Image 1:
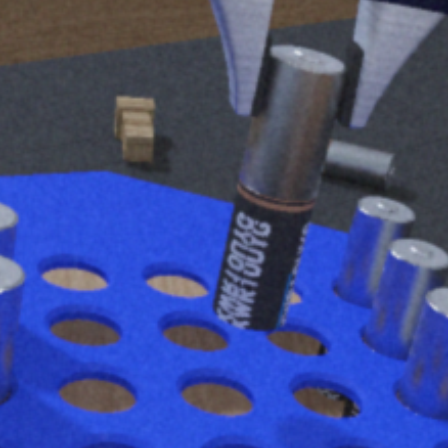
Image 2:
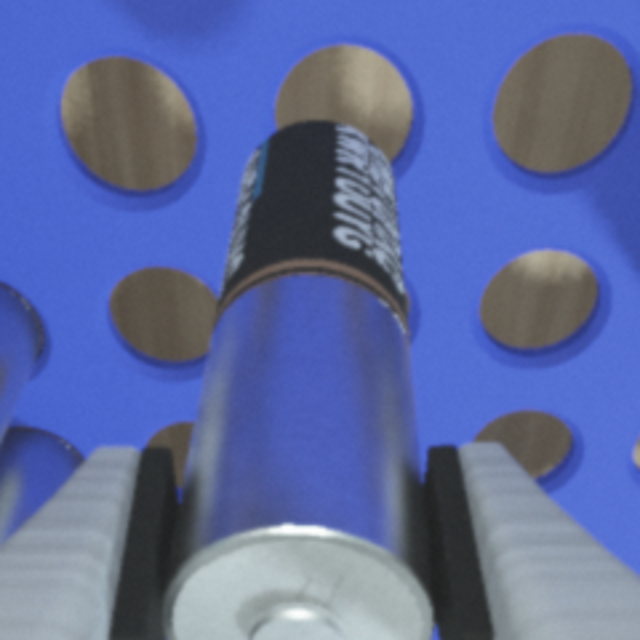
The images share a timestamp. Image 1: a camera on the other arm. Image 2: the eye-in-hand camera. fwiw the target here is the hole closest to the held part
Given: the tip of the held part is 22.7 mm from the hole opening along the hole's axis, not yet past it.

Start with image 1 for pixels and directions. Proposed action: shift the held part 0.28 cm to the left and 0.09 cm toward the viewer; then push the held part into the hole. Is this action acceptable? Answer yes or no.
Yes. It's already straight, so go ahead.
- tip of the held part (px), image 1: [248, 313]
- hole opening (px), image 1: [219, 390]
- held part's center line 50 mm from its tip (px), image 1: [293, 121]
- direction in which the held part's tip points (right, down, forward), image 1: [-0.25, 0.89, 0.39]
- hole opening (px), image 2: [343, 124]
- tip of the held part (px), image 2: [318, 199]
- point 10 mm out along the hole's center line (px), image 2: [343, 154]
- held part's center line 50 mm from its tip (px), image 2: [304, 480]
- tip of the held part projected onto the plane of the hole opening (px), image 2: [321, 125]
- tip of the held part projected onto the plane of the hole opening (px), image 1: [230, 391]
